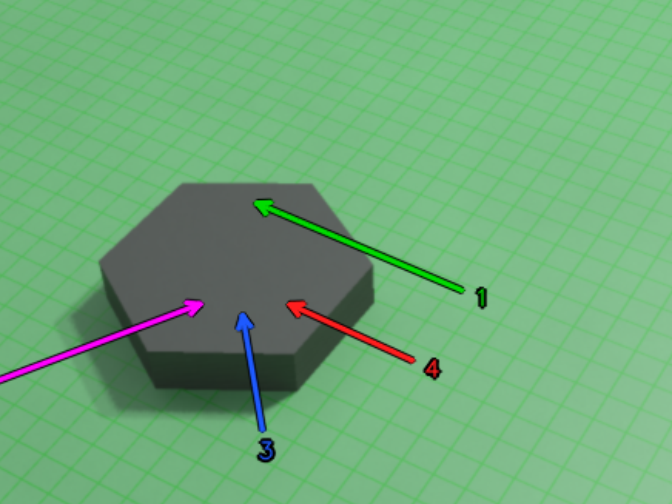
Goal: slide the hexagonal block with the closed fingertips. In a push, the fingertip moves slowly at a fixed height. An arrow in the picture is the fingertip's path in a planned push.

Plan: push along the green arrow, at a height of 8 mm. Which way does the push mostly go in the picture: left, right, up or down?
left

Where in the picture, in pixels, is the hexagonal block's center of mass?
(236, 281)

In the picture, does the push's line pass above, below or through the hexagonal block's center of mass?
Above it

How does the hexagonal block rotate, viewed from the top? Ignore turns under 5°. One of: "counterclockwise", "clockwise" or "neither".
counterclockwise
